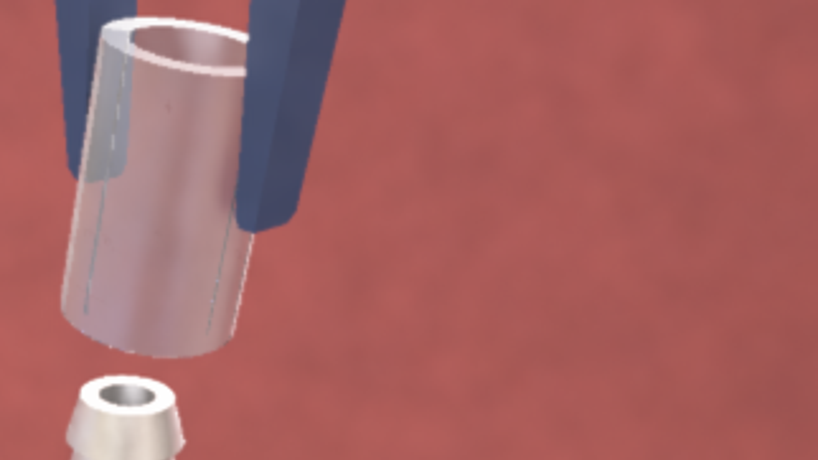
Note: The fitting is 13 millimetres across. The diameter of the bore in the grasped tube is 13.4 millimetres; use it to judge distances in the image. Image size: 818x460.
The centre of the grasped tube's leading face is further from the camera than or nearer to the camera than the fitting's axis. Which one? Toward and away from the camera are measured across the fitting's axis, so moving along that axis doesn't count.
Nearer
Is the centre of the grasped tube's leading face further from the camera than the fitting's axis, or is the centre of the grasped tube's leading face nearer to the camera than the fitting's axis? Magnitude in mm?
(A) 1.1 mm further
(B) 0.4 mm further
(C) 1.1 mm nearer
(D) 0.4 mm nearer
C
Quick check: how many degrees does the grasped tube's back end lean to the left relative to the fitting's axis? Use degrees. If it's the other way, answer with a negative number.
-6
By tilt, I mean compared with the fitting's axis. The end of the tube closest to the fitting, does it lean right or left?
It leans left.
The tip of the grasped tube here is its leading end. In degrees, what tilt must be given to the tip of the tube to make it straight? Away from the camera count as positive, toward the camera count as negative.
-5°
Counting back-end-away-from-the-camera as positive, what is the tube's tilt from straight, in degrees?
-5 degrees
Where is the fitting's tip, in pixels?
(127, 395)
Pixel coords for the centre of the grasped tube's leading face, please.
(146, 317)
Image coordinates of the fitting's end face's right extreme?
(173, 397)
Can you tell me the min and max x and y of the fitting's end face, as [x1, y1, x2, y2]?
[80, 376, 173, 414]
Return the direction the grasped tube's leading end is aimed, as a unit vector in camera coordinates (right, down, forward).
[-0.14, 0.89, 0.43]
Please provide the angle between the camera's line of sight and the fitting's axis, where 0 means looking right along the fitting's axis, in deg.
66 deg
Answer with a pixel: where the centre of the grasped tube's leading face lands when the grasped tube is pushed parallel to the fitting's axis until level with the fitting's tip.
(141, 399)
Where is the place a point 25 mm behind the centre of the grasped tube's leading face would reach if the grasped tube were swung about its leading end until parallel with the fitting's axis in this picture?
(161, 82)
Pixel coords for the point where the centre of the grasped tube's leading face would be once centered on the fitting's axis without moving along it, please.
(131, 312)
